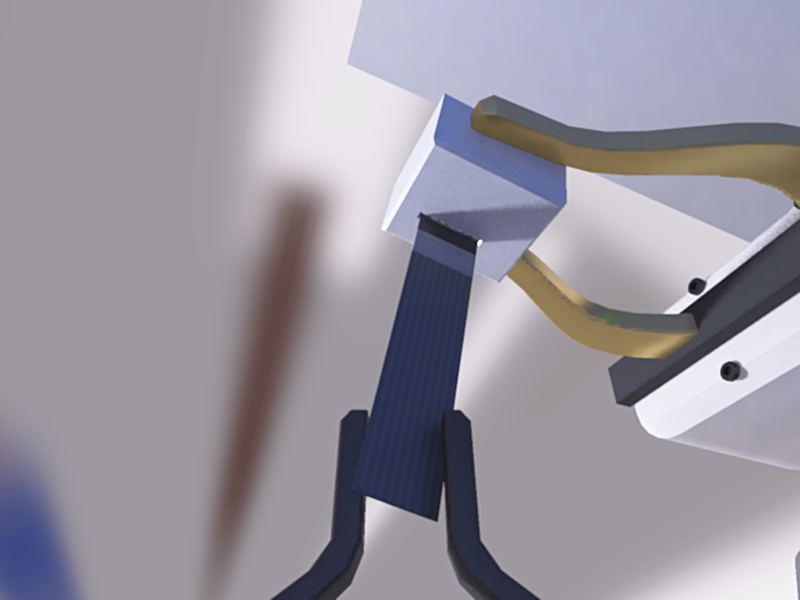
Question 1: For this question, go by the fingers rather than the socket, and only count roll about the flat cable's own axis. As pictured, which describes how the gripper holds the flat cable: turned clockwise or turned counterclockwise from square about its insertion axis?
It's held turned clockwise from square.
